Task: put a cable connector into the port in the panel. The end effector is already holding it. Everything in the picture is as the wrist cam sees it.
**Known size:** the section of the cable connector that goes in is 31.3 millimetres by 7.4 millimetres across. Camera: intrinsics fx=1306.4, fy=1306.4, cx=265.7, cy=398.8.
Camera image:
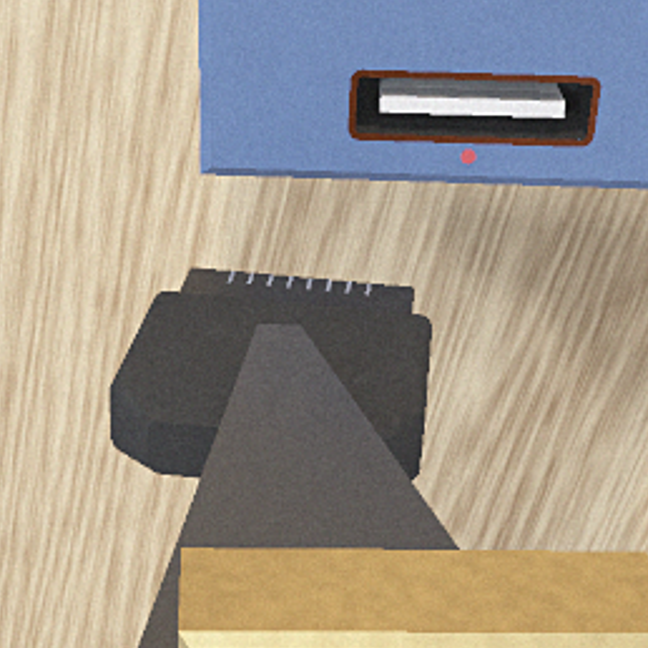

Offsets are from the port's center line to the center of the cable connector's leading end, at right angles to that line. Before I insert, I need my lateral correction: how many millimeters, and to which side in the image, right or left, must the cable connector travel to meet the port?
25.6 mm, right
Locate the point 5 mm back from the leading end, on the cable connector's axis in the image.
x=295, y=316
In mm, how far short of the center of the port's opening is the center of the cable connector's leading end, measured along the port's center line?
10.9 mm
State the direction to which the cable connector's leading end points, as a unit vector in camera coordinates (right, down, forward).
[0.14, -0.50, 0.85]
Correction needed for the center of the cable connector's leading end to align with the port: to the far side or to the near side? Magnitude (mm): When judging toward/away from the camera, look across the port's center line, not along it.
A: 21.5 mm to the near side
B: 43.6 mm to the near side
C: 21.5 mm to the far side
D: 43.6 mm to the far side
A
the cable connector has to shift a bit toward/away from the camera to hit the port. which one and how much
toward, 21.5 mm
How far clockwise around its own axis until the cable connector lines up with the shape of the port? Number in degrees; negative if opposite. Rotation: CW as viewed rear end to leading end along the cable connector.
-1
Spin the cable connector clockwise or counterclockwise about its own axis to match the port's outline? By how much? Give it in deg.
Counterclockwise, 1°
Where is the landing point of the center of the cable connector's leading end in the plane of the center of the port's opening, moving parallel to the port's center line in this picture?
x=302, y=268
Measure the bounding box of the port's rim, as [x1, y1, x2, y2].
[354, 76, 594, 140]
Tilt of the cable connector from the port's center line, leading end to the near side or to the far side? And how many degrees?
0°
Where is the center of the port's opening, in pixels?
x=472, y=108
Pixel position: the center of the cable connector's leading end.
x=300, y=300
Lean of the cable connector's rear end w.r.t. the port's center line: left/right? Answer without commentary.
Left
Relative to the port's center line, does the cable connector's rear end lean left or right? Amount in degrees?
Left, 5°
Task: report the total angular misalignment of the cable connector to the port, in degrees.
5°
